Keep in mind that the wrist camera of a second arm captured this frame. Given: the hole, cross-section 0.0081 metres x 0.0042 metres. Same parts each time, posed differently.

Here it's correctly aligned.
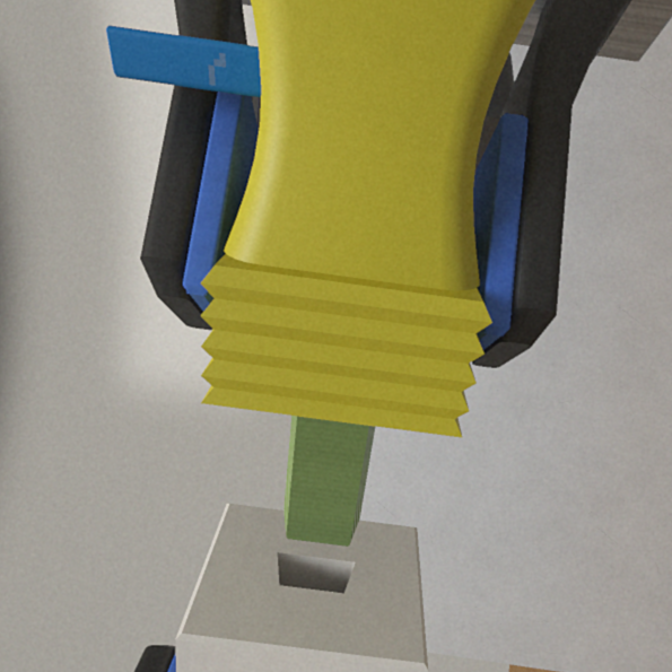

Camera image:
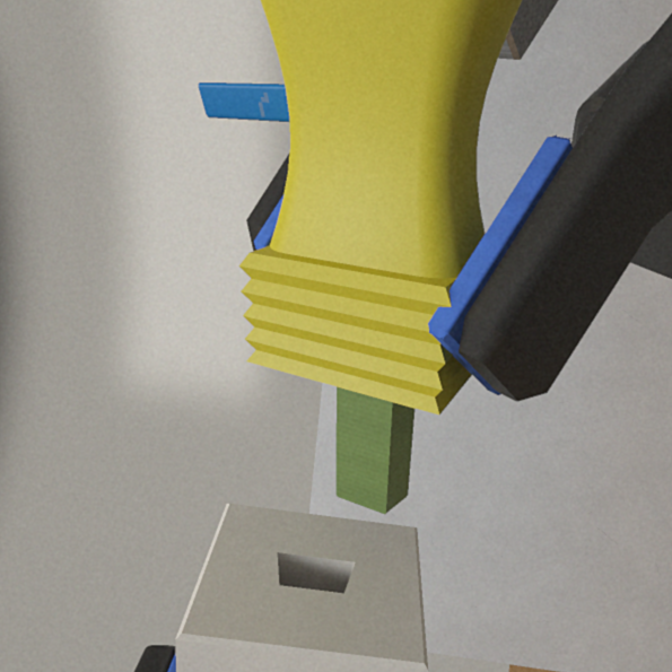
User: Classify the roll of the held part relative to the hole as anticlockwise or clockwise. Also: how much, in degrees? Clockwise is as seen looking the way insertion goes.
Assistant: 26° clockwise
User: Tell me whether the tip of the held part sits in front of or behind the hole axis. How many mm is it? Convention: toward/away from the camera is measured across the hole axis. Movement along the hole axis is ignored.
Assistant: 7.1 mm behind
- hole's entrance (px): (314, 572)
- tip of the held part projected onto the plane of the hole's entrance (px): (362, 530)
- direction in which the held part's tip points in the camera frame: [-0.02, 0.88, 0.47]
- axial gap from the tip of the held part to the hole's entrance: 4.9 mm

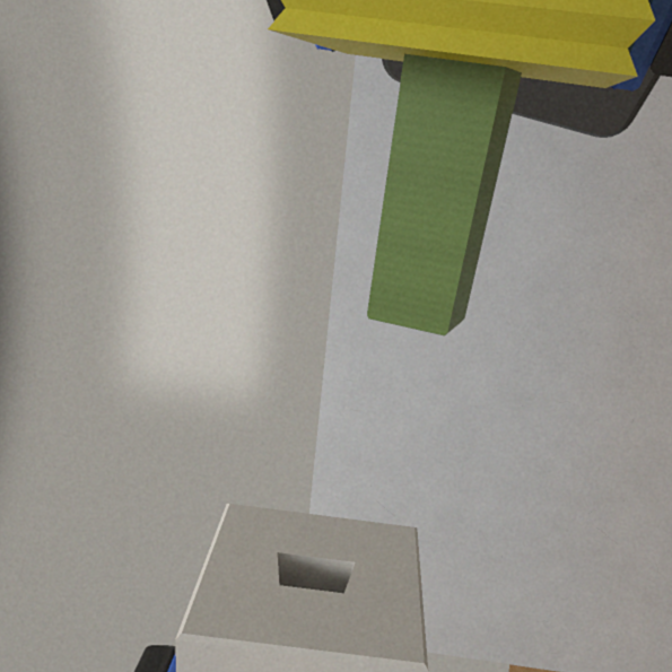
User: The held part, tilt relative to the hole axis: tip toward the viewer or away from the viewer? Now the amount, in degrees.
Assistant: 0°
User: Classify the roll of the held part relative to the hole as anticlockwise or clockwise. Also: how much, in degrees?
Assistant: 14° clockwise
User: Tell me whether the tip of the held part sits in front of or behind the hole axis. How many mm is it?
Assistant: 1.4 mm in front
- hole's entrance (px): (314, 572)
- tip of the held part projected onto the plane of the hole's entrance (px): (360, 591)
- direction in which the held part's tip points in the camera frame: [-0.13, 0.88, 0.47]
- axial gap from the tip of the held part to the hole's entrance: 28.4 mm
